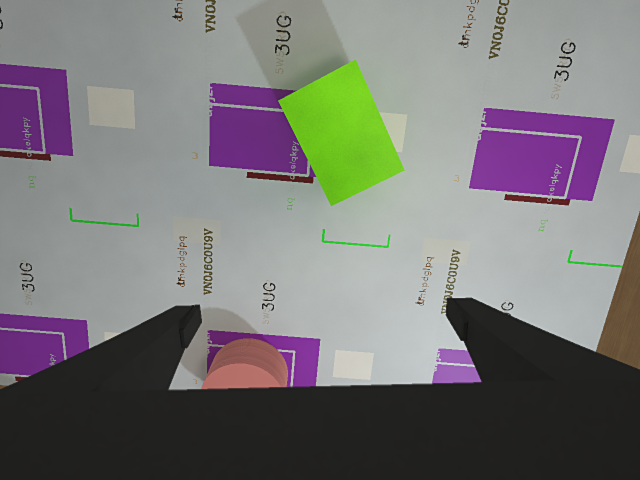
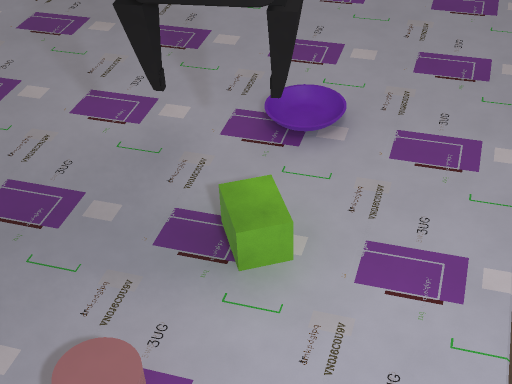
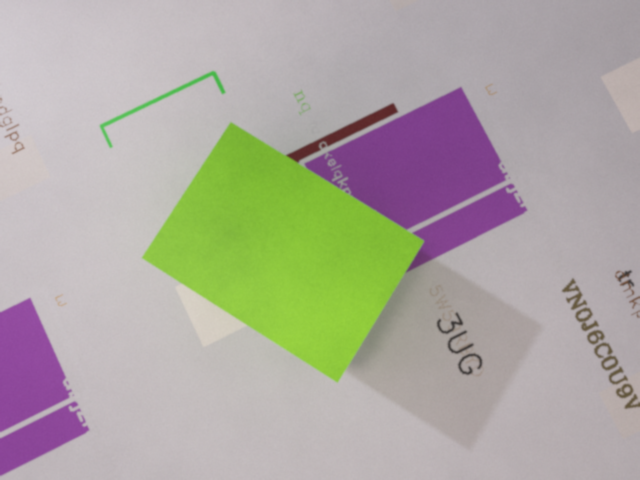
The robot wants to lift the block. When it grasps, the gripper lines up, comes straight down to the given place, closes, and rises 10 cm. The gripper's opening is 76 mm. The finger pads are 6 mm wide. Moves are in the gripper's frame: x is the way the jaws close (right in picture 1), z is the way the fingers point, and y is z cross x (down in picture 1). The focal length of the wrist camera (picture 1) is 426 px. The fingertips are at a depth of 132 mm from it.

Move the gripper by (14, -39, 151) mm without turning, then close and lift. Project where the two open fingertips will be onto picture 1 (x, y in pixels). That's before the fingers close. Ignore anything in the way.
(282, 144) and (404, 140)

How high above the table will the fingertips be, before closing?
25 mm

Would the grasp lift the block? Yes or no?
Yes

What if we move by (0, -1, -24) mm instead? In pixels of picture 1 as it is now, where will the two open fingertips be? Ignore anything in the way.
(175, 351) and (472, 343)

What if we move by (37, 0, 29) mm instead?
(319, 274) and (522, 269)

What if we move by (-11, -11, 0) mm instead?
(160, 280) and (410, 273)

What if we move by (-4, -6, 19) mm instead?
(203, 271) and (420, 265)
